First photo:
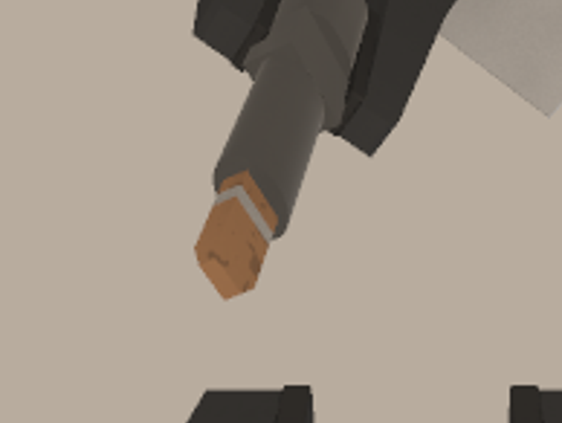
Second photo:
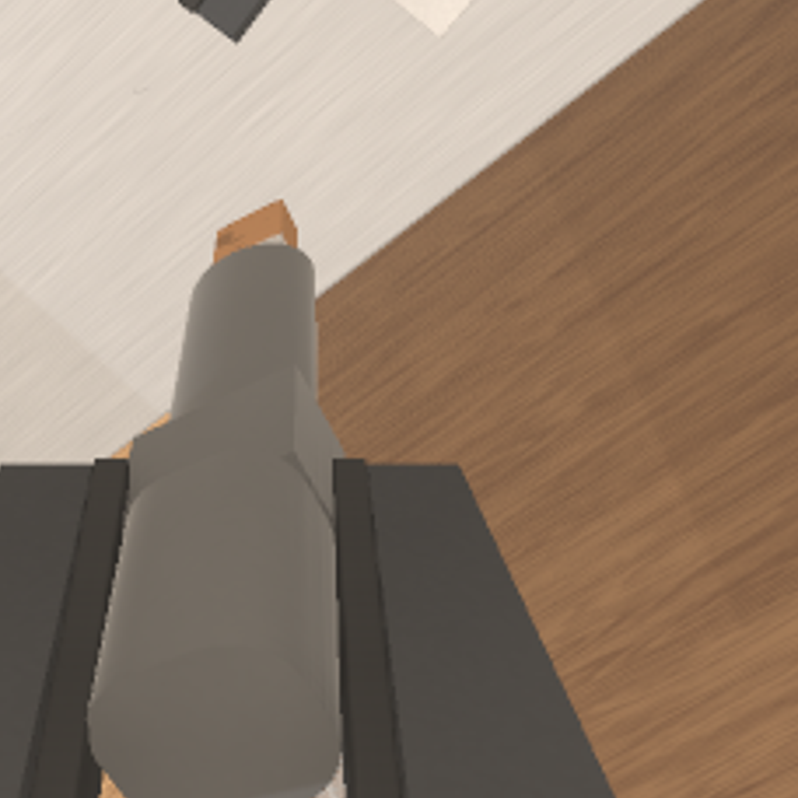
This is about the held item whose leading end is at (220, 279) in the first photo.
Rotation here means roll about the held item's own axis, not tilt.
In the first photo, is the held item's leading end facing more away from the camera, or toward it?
toward

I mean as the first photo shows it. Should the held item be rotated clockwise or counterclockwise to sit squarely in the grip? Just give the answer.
counterclockwise

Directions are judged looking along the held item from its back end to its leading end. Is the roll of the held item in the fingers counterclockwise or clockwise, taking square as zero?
counterclockwise
